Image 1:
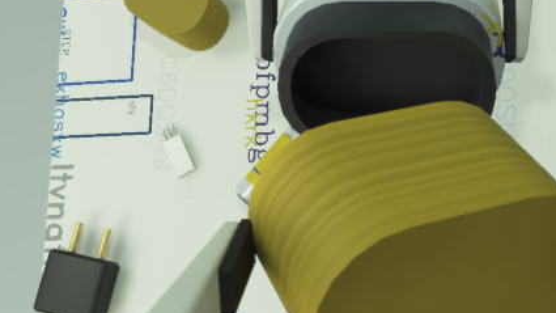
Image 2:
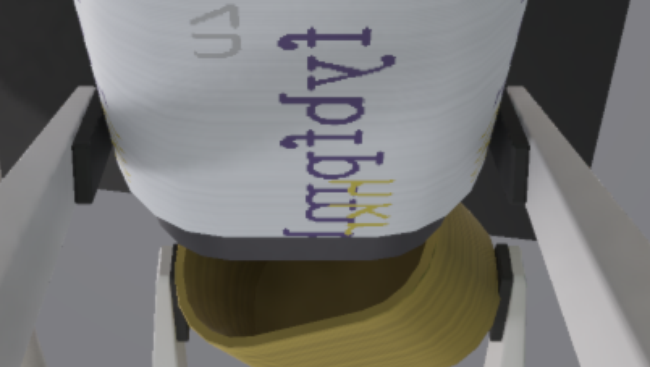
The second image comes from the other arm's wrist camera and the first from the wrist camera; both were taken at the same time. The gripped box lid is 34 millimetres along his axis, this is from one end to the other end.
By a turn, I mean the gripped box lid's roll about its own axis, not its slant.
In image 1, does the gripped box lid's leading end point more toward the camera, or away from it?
away
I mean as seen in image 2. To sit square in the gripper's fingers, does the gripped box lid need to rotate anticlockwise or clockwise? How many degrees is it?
4° clockwise
